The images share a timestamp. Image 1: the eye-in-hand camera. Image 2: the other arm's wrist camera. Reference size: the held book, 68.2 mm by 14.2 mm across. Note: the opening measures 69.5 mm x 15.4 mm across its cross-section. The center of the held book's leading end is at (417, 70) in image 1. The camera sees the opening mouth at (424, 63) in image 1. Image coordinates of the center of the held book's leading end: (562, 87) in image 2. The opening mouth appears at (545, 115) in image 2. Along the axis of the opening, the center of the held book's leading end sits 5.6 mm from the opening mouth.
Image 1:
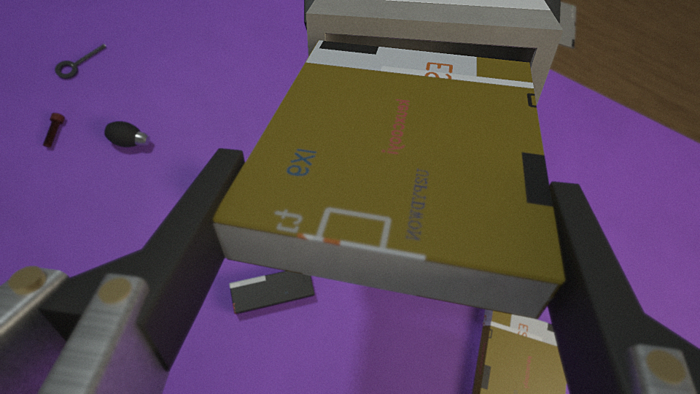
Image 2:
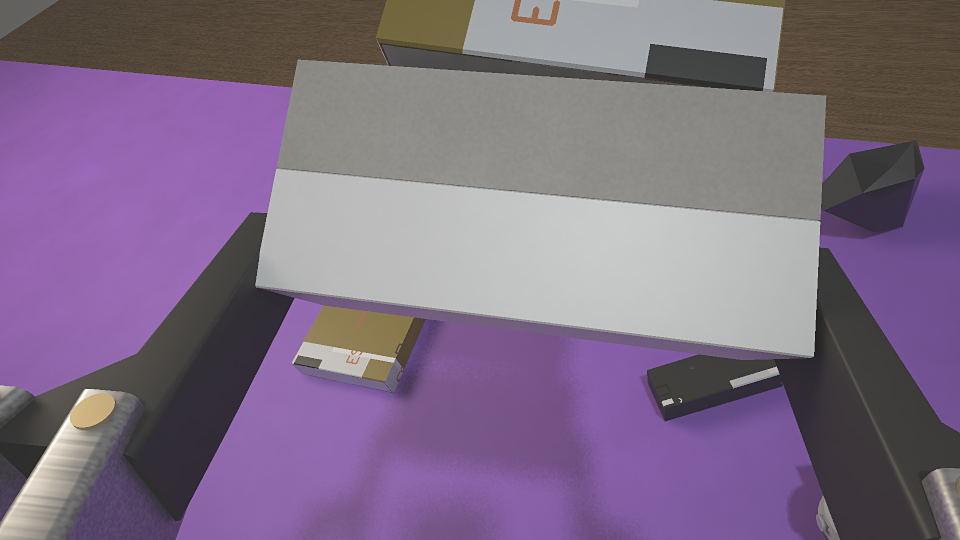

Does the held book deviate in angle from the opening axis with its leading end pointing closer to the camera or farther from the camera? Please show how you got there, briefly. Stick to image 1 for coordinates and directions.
Leading end at (417, 70)
50 mm back along its center line: (397, 167)
If it were straight, that would be at (412, 158)
The difference has a component of 10.2 px farther from the camera
At about 3.2 px/mm, that's 10.2 / 3.2 = 3.2 mm
Its tail end leans asin(3.2 / 50) = 4° that way, so its leading end points closer to the camera
=> closer
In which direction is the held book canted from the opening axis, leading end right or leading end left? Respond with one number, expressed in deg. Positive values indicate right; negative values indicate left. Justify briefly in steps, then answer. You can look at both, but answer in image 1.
Leading end at (417, 70)
50 mm back along its center line: (397, 167)
If it were straight, that would be at (412, 158)
The difference has a component of 15.8 px left
At about 4.01 px/mm, that's 15.8 / 4.01 = 3.9 mm
Its tail end leans asin(3.9 / 50) = 4° that way, so its leading end points right
=> 4
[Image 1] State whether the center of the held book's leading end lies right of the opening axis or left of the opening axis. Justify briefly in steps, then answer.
Leading end at (417, 70), opening at (424, 63)
Gap along the axis ≈ 5.6 mm
Pushed straight in, it lands at (417, 63)
Its miss has a component of 7.1 px left
Scale that way ≈ 2.93 px/mm
Offset = 7.1 / 2.93 = 2.4 mm
=> left
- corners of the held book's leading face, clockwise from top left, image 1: (319, 41), (528, 63), (515, 99), (321, 76)
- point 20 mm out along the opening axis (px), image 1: (424, 90)
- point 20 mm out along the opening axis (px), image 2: (558, 14)
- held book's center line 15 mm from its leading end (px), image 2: (577, 16)
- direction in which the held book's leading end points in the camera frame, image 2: [-0.21, 0.95, -0.21]
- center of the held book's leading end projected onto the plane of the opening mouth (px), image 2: (559, 116)
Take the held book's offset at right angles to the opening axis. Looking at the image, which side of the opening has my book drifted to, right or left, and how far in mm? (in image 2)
Right, 2.4 mm
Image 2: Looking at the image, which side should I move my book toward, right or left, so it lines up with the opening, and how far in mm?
Left, 2.4 mm
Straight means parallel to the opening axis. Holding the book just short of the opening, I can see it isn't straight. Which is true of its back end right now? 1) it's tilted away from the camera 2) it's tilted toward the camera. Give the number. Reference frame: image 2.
1
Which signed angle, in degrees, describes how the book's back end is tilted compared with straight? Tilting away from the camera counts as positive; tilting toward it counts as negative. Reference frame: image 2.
+4°
